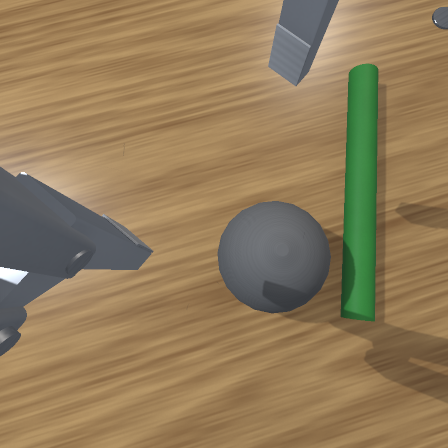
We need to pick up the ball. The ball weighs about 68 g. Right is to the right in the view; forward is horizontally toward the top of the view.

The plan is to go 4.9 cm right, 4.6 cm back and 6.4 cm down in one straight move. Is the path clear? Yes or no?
Yes
